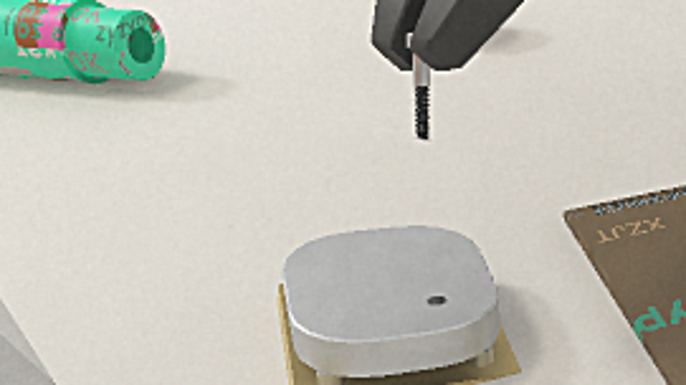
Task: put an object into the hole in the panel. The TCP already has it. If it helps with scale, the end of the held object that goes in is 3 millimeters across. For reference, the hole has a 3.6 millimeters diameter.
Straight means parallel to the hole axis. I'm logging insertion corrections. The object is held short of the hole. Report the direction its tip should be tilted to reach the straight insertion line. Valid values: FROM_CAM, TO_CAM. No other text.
FROM_CAM
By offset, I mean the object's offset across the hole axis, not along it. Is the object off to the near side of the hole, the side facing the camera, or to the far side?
far
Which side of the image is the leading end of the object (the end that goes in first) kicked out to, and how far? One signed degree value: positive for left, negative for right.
3.8°
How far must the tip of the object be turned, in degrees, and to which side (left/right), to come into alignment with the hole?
3.8 degrees, right
